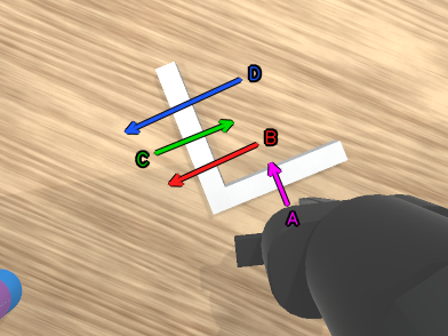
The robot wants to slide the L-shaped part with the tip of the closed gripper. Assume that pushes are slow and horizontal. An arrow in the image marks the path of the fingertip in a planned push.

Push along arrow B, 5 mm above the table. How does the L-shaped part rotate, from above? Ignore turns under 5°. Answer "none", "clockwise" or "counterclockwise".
none
